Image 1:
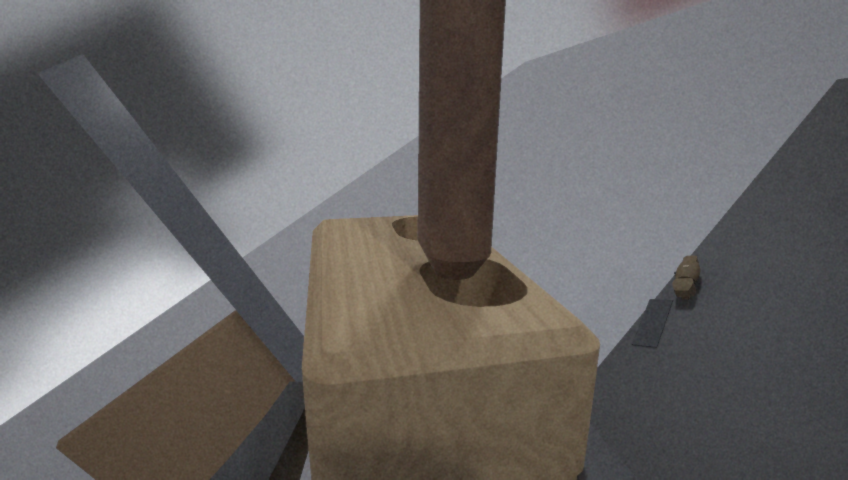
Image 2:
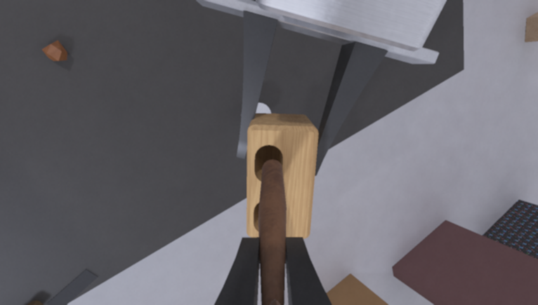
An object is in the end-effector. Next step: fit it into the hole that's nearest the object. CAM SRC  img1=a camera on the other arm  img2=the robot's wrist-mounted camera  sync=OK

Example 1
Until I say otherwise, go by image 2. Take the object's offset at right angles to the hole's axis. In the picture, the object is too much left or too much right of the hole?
Too much right

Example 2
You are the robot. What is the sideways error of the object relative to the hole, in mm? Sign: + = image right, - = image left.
+1.7 mm

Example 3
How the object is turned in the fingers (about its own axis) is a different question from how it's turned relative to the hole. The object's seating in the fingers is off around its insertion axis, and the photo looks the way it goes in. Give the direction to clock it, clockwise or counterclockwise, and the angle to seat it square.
counterclockwise, 3°

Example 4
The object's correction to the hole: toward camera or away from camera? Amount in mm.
Toward camera, 4.1 mm.

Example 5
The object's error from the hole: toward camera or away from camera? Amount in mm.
Away from camera, 4.1 mm.
